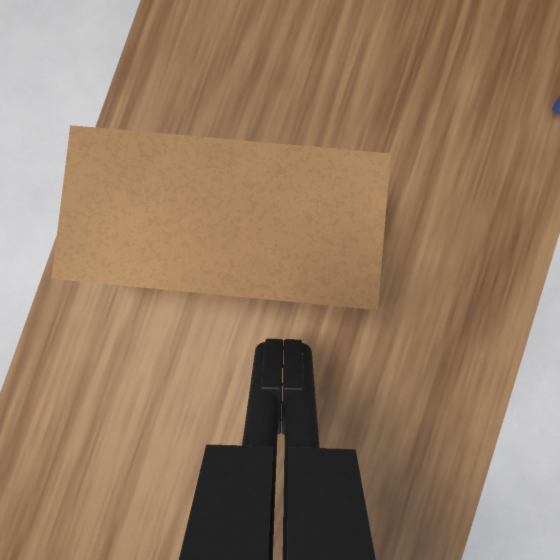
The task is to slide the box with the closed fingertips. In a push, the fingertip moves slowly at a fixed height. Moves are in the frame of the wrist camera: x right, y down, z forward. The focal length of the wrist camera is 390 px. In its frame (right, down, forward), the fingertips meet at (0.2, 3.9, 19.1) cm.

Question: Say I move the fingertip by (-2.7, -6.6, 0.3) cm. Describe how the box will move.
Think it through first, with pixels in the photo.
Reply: The push goes from (283, 360) to (228, 227).
In the photo, it goes mostly up.
The center of mass is at (232, 230).
The push's line passes through the center of mass.
Pushing up, through the center of mass, slides it with almost no turn.
Answer: It slides along with almost no turn.
